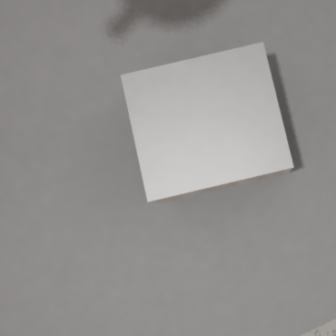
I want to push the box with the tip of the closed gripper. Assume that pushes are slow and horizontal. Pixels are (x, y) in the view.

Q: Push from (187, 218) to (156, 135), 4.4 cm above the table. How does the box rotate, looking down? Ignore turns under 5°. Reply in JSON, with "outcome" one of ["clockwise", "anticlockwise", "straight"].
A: {"outcome": "clockwise"}
